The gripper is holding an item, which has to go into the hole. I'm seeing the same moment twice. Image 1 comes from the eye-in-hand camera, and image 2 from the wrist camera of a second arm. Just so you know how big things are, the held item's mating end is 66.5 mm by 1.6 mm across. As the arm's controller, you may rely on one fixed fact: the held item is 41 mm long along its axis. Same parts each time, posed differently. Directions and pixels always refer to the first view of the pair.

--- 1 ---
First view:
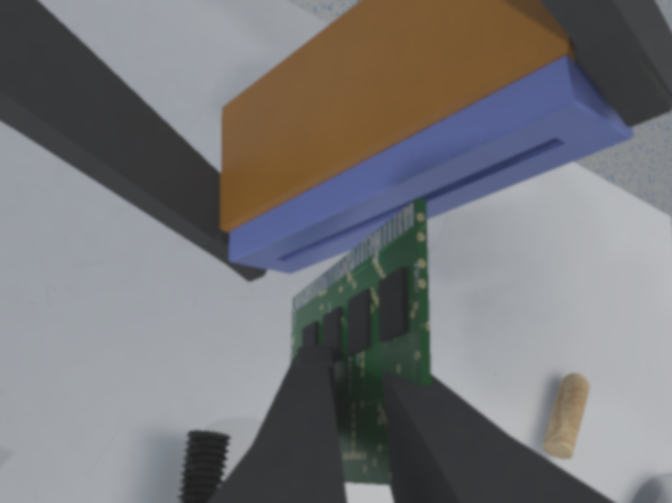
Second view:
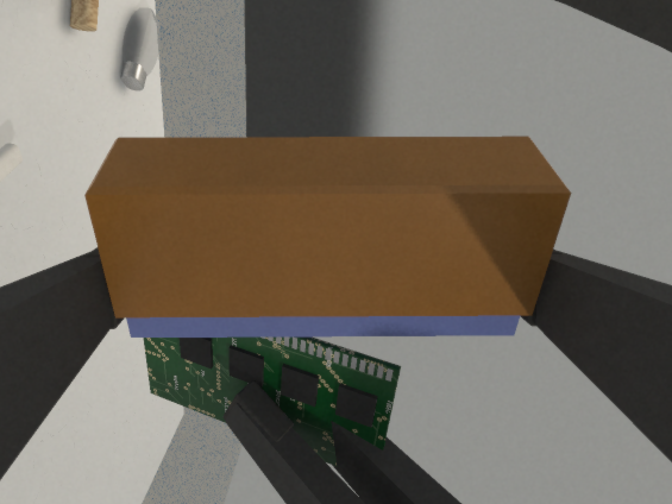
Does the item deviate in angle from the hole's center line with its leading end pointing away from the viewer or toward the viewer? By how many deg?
Toward, 1°
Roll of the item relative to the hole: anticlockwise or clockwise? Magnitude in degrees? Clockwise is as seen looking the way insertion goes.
Anticlockwise, 22°
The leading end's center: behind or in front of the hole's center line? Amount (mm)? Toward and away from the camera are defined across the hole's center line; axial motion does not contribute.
Behind, 10.5 mm
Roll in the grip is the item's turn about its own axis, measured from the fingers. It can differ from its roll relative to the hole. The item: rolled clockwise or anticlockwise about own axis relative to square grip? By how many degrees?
Clockwise, 18°
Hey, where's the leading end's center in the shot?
(344, 258)
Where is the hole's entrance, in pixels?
(392, 212)

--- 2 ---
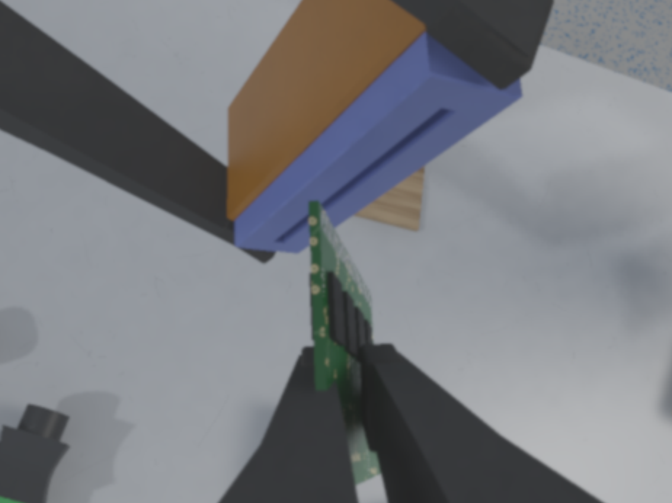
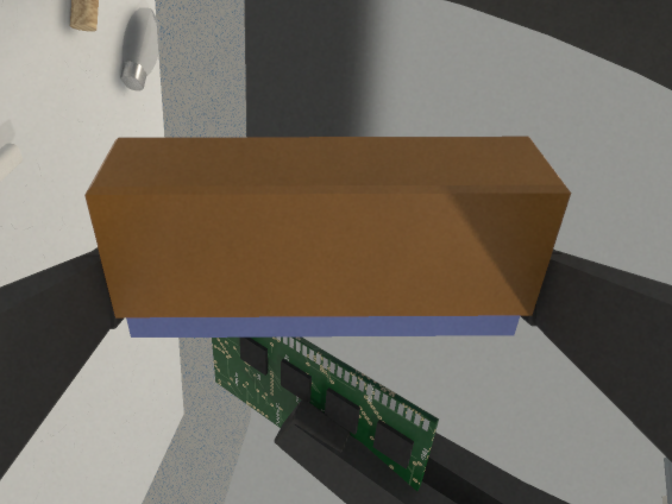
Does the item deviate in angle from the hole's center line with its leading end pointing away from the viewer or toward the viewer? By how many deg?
Toward, 2°
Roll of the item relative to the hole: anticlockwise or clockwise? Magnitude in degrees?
Anticlockwise, 37°
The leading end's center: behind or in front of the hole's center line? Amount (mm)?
Behind, 2.6 mm
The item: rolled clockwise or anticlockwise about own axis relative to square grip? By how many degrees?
Anticlockwise, 11°
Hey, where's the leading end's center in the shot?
(347, 257)
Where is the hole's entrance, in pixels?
(345, 190)
